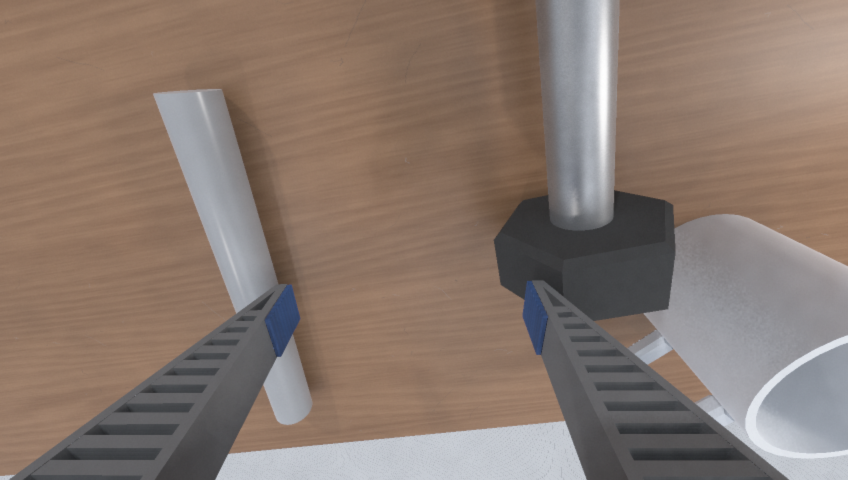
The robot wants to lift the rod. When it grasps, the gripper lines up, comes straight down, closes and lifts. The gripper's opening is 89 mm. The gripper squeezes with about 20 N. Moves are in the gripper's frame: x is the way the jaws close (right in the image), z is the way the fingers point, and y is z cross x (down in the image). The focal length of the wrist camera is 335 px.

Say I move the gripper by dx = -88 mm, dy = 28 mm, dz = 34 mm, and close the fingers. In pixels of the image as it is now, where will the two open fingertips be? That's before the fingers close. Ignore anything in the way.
(165, 305) and (332, 303)

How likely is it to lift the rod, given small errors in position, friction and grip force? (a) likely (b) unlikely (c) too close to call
b
